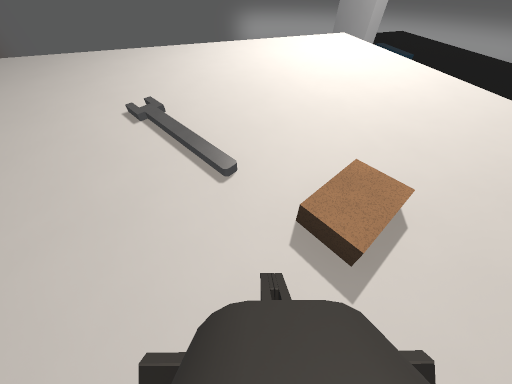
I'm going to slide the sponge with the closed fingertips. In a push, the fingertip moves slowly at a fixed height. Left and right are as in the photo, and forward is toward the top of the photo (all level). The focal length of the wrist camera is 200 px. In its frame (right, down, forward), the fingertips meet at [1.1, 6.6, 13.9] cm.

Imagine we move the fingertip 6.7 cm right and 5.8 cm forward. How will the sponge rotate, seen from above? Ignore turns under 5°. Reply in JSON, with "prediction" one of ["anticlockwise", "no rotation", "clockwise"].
{"prediction": "no rotation"}

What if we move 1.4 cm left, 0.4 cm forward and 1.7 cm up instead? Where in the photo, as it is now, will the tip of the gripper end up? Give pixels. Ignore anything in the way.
[250, 272]
